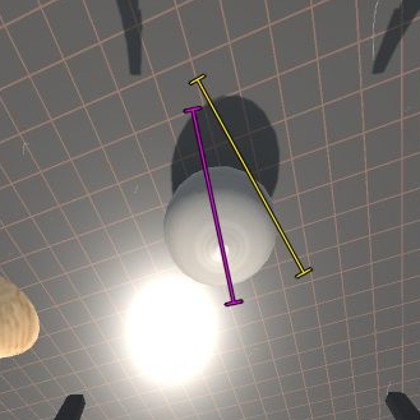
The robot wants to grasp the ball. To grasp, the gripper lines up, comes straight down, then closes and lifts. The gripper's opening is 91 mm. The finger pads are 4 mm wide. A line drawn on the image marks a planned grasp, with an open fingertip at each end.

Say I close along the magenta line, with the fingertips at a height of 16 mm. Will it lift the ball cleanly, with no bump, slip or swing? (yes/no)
yes
